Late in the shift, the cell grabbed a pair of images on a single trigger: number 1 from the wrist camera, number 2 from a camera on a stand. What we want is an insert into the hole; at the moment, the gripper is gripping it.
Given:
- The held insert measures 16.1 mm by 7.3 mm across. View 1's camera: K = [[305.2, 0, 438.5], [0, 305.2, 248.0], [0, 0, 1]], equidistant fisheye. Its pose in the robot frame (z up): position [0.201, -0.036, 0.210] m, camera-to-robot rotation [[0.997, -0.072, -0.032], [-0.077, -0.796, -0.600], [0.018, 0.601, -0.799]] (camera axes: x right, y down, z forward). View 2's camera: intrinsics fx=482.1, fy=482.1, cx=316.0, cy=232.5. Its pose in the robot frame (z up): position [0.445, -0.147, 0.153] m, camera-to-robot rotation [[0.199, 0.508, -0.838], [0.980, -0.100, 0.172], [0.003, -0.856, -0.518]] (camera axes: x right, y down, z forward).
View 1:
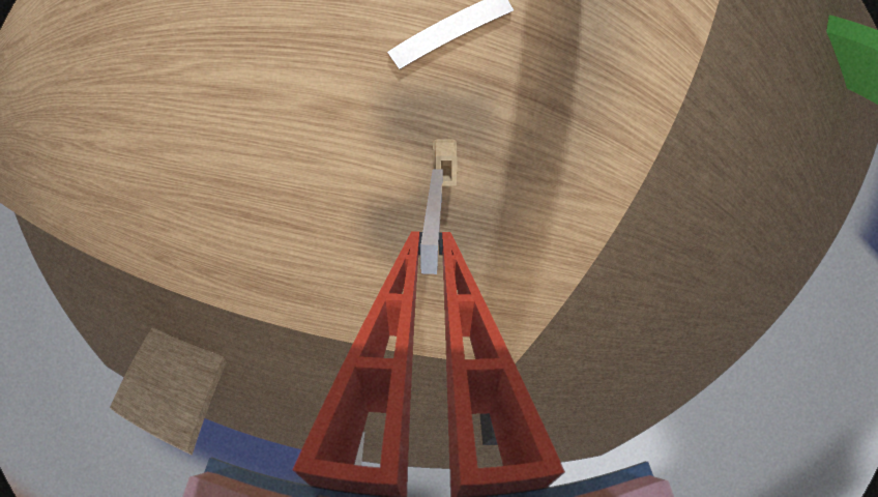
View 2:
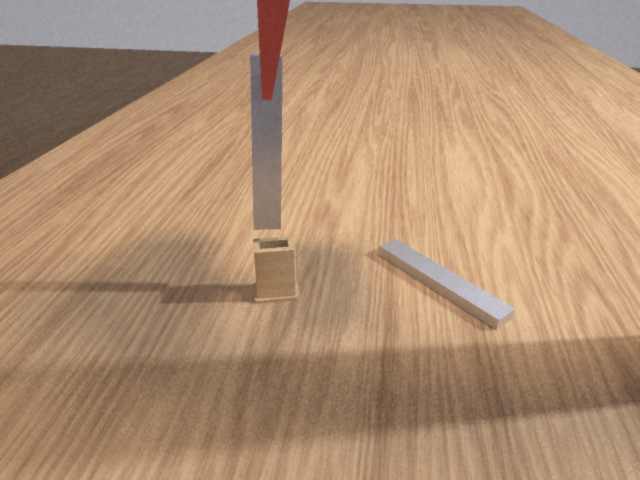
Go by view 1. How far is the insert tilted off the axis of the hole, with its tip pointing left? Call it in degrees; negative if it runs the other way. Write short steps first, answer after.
Tip at (437, 179)
50 mm back along its center line: (434, 211)
If it were straight, that would be at (438, 214)
The difference has a component of 4.1 px left
At about 1.73 px/mm, that's 4.1 / 1.73 = 2.4 mm
Its rear end leans asin(2.4 / 50) = 3° that way, so its tip points right
=> -3
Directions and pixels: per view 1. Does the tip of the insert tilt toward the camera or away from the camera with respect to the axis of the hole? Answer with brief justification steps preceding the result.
Tip at (437, 179)
50 mm back along its center line: (434, 211)
If it were straight, that would be at (438, 214)
The difference has a component of 3.7 px toward the camera
At about 1.49 px/mm, that's 3.7 / 1.49 = 2.5 mm
Its rear end leans asin(2.5 / 50) = 3° that way, so its tip points away from the camera
=> Away
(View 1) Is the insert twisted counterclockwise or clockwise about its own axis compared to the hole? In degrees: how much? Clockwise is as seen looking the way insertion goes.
Clockwise, 3°
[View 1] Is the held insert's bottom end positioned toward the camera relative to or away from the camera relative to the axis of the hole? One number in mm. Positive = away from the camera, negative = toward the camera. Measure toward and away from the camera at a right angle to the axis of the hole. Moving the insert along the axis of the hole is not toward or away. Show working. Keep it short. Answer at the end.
View 1: tip at (437, 179), hole at (446, 171)
View 2: tip at (267, 226), hole at (273, 244)
Let g be the gap along the axis, d the offset away from view 1's camera, and s the offset to the right in view 1
s ≈ -7.0 mm
In view 1 it looks 5.5 mm out along the axis: 0.38 g + 0.92 d + 0.04 s = 5.5
In view 2 it looks 10.5 mm out along the axis: 0.84 g - 0.05 d - 0.53 s = 10.5
Solving: g = 8.3 mm, d = 2.9 mm
=> +2.9
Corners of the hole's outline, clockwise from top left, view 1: (440, 160), (451, 160), (451, 181), (441, 181)
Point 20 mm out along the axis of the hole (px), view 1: (447, 182)
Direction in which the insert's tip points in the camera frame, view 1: [0.03, -0.56, 0.83]
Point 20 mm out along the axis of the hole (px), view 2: (272, 214)
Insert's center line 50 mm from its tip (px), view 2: (266, 145)
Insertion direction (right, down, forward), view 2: [0.00, 0.86, 0.52]
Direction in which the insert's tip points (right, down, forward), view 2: [-0.04, 0.88, 0.47]
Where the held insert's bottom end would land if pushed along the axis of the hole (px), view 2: (267, 238)
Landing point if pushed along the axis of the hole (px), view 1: (437, 175)
